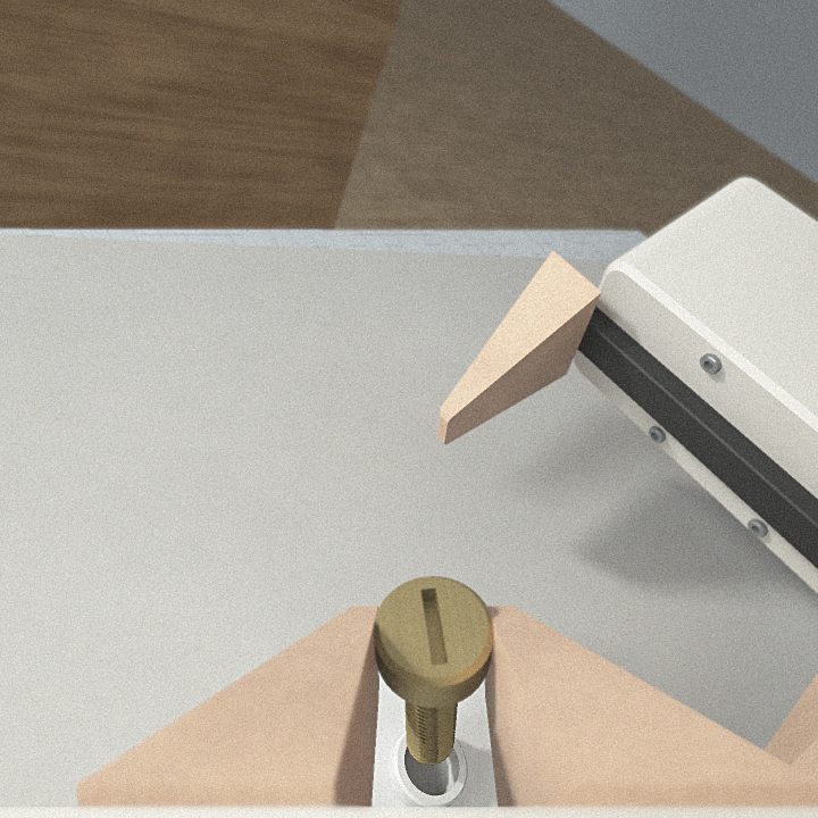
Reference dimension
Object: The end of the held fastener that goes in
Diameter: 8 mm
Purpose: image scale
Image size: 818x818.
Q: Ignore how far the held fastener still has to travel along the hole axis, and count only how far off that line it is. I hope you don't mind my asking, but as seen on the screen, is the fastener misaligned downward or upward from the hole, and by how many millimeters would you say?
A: Upward, 2.4 mm
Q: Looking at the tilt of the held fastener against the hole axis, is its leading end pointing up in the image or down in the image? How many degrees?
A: 0.7° down
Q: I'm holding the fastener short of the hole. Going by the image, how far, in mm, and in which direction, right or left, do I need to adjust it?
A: 1.3 mm, right
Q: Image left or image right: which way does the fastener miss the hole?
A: Image left
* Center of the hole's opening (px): (432, 762)
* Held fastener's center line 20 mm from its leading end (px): (432, 684)
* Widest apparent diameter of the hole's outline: 65 px
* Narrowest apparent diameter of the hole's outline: 53 px
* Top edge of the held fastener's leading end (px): (429, 716)
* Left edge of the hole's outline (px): (404, 759)
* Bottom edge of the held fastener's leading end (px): (430, 765)
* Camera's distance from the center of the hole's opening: 12.2 cm
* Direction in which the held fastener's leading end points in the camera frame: [0.00, 0.74, 0.68]
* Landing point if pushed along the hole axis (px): (424, 746)
